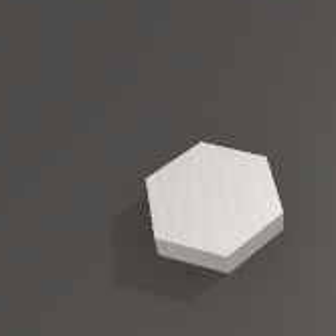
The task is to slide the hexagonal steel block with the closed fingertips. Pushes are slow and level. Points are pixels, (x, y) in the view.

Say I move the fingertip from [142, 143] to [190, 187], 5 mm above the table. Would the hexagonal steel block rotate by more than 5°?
No
